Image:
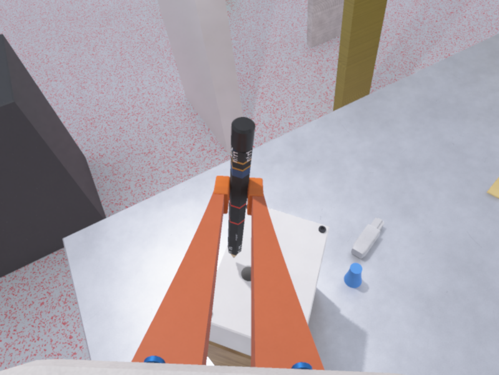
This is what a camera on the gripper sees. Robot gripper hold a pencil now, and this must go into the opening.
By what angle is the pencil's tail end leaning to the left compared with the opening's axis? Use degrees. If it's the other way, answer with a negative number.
-0.5
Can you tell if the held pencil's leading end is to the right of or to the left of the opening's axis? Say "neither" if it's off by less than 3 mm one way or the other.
left
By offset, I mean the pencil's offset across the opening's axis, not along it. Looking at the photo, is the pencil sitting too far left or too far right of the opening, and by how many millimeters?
Too far left, 12 mm
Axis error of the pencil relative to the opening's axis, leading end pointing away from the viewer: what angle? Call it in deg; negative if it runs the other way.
0.0
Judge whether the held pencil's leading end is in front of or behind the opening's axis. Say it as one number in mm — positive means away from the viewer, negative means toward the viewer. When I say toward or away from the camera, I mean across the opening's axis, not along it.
+9
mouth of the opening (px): (248, 273)
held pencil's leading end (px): (233, 257)
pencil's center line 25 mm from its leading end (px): (234, 241)
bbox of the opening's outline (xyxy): [241, 266, 256, 280]
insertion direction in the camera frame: [-0.06, 0.59, 0.81]
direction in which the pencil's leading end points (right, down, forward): [-0.07, 0.58, 0.81]
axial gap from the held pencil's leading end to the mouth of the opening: 5 mm
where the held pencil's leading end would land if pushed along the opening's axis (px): (233, 259)
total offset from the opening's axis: 15 mm
